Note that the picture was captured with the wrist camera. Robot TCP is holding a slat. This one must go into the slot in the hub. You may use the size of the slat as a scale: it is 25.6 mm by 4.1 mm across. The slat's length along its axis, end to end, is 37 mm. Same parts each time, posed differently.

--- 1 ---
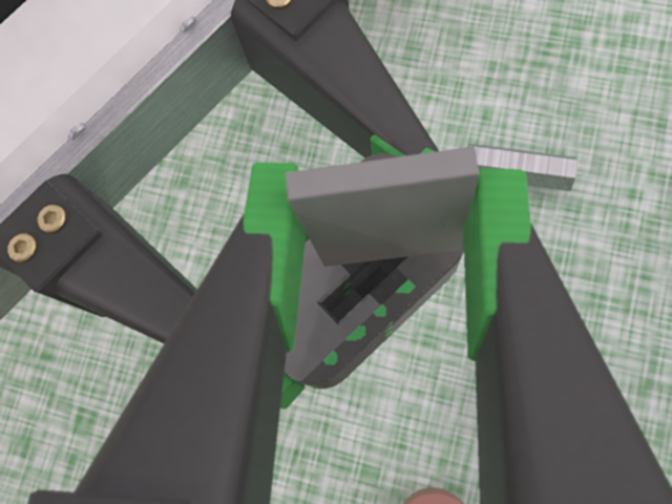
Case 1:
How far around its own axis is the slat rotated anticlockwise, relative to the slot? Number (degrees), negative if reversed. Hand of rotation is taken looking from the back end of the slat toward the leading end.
-37

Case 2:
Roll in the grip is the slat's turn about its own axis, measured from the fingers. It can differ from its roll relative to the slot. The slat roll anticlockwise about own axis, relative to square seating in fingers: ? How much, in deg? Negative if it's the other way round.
9

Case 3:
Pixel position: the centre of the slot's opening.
[379, 264]

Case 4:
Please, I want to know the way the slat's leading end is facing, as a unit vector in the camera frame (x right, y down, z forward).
[0.12, 0.26, 0.96]

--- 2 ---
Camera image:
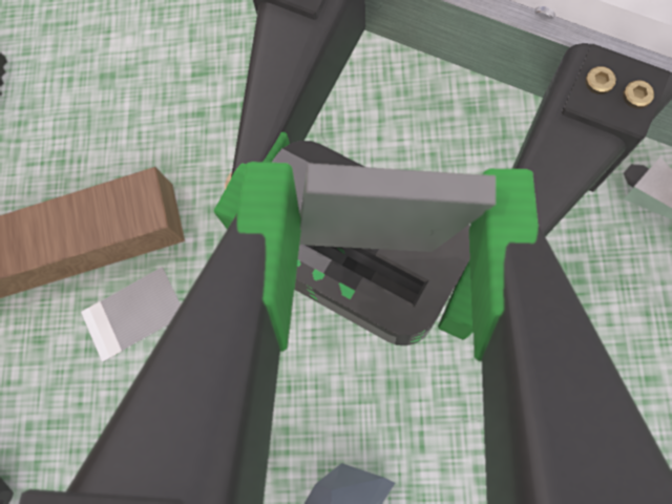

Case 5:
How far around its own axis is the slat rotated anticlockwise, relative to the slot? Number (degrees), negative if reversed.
28

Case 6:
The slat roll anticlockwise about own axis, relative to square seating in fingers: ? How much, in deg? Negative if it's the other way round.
0

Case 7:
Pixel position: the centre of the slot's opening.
[360, 261]

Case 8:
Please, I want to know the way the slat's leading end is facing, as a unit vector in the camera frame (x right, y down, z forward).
[-0.08, 0.17, 0.98]

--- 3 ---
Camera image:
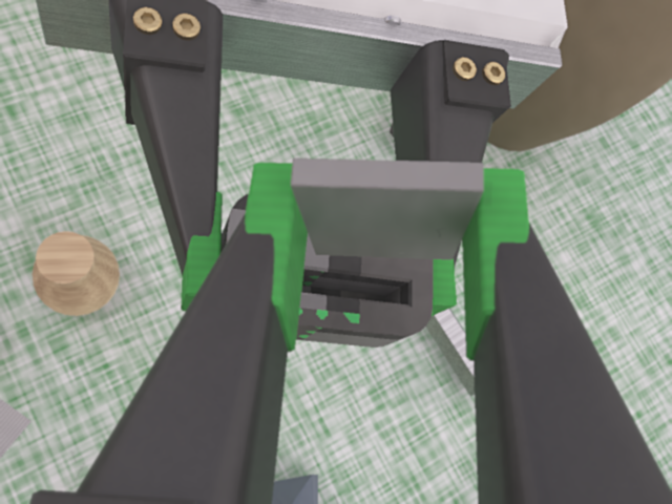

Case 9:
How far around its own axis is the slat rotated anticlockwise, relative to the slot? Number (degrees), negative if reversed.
0

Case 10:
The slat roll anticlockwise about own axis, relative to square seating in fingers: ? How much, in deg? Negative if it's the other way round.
0

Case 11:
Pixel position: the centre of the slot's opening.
[351, 285]

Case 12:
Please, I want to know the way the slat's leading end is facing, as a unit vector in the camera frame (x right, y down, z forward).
[0.06, 0.25, 0.97]

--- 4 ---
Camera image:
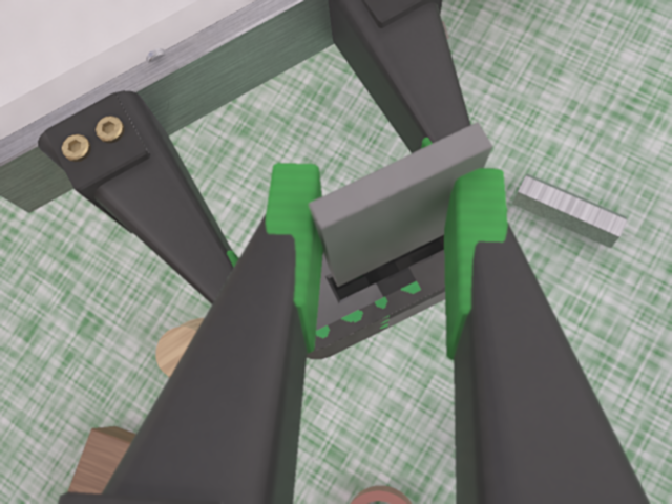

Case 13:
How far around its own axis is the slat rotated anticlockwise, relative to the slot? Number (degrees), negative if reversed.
0

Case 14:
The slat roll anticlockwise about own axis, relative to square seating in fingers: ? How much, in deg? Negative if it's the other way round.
29

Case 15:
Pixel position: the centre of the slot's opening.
[393, 259]

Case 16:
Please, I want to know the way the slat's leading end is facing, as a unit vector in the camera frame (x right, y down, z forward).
[0.06, 0.25, 0.97]

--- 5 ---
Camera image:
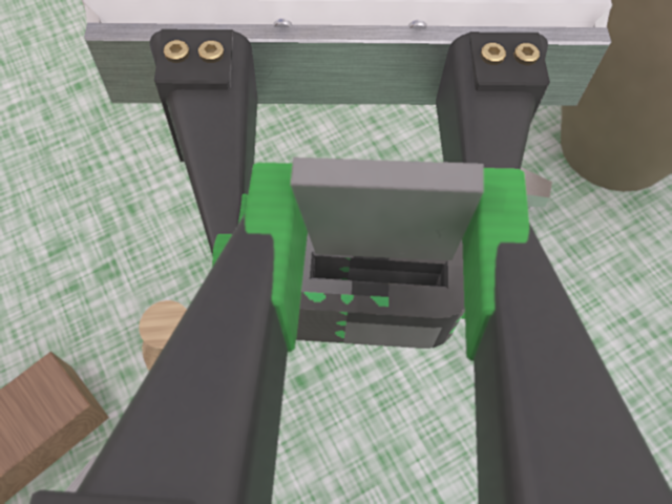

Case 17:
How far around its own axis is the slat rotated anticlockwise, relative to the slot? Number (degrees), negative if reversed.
-1

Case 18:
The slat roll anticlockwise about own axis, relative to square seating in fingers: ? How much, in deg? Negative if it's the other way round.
-1

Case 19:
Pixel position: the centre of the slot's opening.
[379, 269]

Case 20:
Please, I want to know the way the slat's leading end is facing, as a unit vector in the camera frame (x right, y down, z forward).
[0.06, 0.25, 0.97]

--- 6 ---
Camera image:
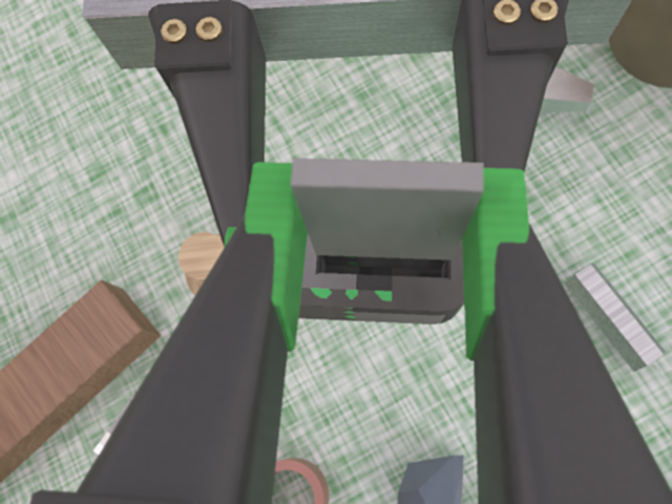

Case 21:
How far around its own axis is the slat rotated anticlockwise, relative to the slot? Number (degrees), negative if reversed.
0

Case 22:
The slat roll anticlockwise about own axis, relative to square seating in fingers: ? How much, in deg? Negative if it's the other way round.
0

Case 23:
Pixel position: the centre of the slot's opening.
[383, 262]

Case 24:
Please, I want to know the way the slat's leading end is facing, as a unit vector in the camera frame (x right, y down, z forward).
[0.06, 0.25, 0.97]

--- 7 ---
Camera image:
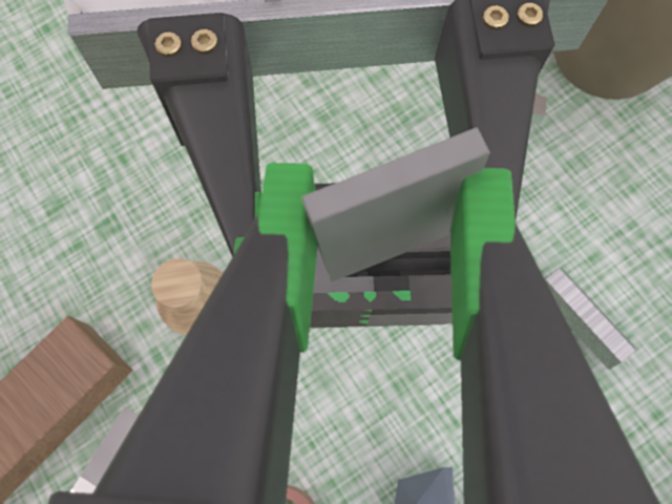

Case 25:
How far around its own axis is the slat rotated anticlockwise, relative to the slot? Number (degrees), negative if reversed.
20

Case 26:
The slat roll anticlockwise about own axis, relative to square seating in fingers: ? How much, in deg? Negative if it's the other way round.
25

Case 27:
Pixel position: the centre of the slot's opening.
[398, 263]

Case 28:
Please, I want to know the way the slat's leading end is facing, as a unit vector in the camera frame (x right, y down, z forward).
[0.06, 0.25, 0.97]

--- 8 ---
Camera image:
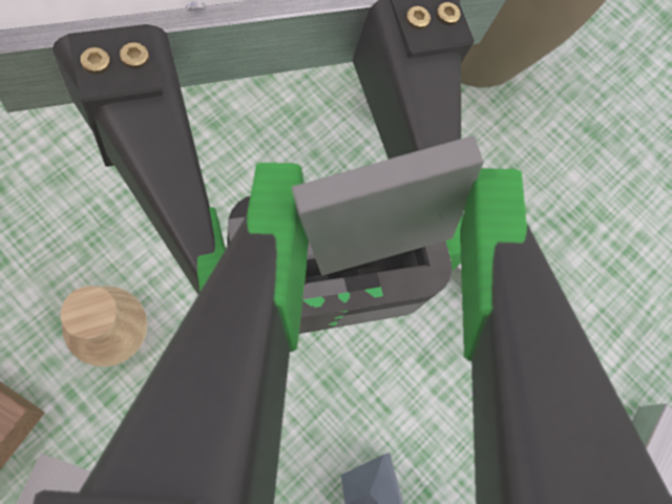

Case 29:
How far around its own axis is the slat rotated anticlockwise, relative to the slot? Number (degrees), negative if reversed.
4

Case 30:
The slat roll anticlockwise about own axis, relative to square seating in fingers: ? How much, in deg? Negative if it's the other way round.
19

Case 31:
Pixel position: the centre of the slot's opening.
[365, 261]

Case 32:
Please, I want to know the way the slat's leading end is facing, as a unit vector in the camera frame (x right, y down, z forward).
[0.06, 0.25, 0.97]
